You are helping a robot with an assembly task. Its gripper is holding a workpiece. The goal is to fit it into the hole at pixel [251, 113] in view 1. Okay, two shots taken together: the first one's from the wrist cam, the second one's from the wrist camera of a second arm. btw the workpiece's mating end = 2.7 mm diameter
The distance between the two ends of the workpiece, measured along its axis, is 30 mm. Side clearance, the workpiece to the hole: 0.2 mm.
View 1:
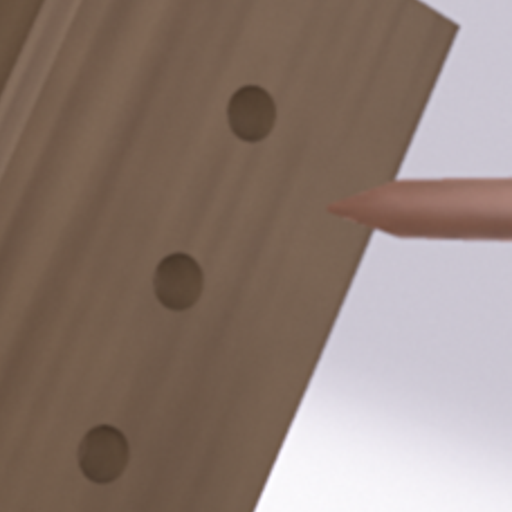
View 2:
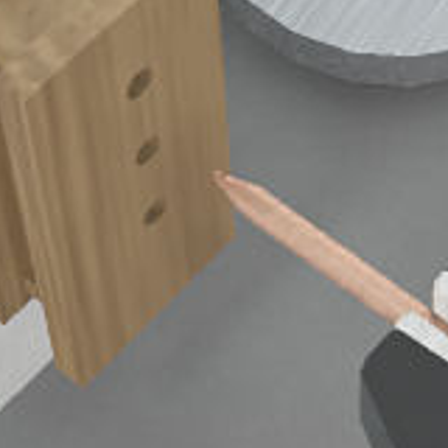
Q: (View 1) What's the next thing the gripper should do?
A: Move the workpiece 4.8 mm toward the top of the picture and 2.8 mm away from the viewer. Then guide it straight in.
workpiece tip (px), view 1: [330, 208]
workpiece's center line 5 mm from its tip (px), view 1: [423, 208]
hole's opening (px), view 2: [139, 83]
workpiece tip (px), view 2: [214, 173]
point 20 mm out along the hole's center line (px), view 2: [330, 220]
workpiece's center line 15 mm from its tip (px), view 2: [356, 277]
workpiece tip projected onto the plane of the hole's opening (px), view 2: [143, 122]
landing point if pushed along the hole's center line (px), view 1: [209, 207]
